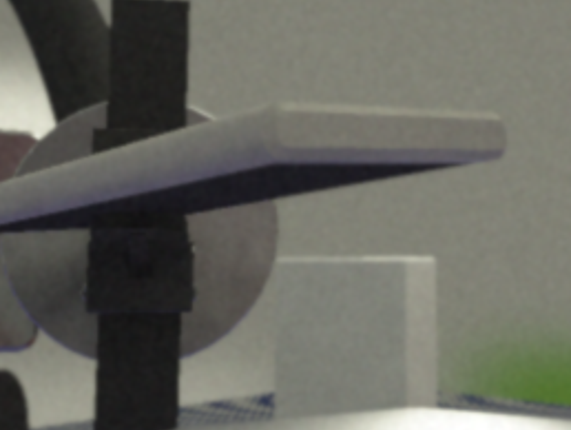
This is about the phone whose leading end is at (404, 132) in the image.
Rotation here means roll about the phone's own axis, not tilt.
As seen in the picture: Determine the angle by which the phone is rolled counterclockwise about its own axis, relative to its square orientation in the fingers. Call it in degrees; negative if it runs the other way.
7

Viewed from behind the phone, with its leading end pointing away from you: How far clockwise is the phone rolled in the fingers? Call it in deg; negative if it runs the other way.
7

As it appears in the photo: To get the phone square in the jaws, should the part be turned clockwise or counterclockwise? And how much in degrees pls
7° clockwise
